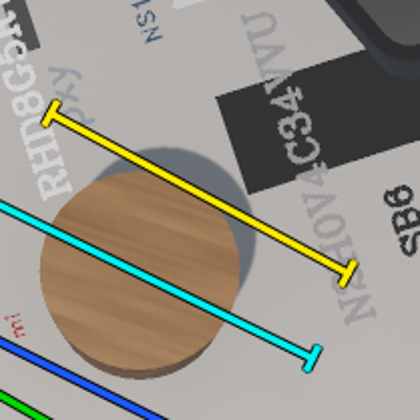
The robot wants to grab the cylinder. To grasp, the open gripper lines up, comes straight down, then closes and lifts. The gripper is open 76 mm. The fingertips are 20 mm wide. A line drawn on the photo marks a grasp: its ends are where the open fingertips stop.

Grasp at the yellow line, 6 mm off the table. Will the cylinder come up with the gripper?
No.
